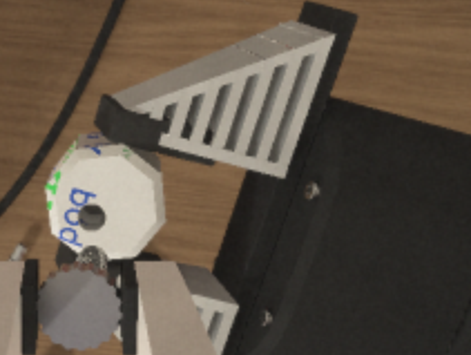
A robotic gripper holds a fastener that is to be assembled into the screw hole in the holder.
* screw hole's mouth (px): (91, 217)
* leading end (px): (92, 259)
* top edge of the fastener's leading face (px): (92, 245)
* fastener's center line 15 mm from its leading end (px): (85, 284)
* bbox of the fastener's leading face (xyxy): [77, 245, 107, 274]
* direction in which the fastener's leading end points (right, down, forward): [0.10, -0.33, 0.94]
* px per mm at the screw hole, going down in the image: 4.0
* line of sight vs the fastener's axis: 18 deg
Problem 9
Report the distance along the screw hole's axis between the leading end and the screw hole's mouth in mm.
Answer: Unclear from nearly end-on: roughly 37 to 62 mm. A look from the side would settle it.
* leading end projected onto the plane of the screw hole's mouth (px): (102, 198)
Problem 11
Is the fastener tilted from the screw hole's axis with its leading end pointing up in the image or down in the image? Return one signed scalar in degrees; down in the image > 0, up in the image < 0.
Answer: -1
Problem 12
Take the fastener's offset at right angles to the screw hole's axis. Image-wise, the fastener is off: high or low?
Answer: High
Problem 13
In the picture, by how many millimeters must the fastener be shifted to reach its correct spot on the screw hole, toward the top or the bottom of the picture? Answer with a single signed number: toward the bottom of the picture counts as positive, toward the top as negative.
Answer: +5.0 mm
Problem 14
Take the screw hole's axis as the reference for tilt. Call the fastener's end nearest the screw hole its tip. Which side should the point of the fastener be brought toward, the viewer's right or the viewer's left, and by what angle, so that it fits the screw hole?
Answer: The viewer's left, 2°
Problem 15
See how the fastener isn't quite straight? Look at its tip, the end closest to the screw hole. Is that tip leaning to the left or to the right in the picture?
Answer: Right
